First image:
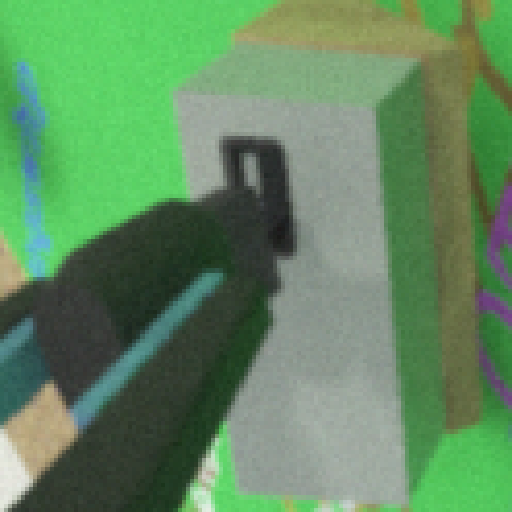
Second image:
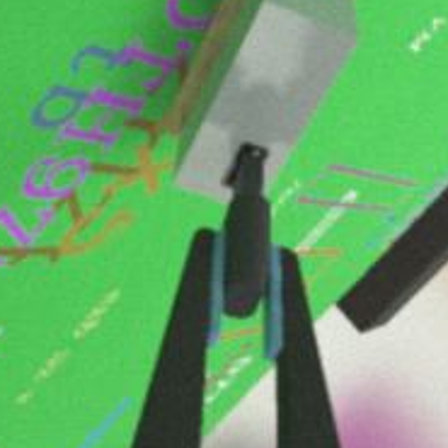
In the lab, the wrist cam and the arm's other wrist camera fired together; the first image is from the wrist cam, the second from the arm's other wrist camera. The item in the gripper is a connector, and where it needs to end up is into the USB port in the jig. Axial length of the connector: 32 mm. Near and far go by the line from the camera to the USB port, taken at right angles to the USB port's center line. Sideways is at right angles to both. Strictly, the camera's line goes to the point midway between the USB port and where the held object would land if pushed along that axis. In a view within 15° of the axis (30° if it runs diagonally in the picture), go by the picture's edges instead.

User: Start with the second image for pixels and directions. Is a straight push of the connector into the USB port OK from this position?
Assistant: Not yet. Swing the connector's back end 7° towards the camera, pivoting on its tip. Roll it 11° clockwise, as seen from its back end. Shift the connector 0.8 mm left and 2.8 mm away from the camera. Then push it straight in.
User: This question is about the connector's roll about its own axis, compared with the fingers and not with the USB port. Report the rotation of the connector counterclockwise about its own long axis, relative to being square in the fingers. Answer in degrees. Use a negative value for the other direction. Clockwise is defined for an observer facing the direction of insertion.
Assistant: 6
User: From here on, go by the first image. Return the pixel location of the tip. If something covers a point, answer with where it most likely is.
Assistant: (250, 239)
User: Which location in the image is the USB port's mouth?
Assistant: (259, 198)
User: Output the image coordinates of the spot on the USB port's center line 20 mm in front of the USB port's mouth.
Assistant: (177, 280)
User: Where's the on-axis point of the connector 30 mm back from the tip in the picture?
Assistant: (98, 344)
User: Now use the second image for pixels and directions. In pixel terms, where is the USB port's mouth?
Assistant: (244, 168)
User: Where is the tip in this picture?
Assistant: (248, 171)
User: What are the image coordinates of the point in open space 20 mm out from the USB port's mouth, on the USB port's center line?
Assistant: (243, 232)
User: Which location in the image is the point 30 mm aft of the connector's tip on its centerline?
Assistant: (242, 290)
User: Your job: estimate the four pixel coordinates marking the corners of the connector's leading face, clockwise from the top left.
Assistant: (244, 151), (264, 155), (252, 190), (232, 187)
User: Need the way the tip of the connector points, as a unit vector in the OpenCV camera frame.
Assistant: [0.07, -0.67, 0.74]
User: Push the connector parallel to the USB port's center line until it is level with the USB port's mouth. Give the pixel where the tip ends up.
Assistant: (248, 158)
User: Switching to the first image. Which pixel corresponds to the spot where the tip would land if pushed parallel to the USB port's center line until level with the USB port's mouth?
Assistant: (265, 222)
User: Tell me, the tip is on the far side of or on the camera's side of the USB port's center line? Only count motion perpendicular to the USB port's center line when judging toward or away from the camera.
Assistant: far side
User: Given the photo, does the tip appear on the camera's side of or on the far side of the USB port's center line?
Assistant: far side
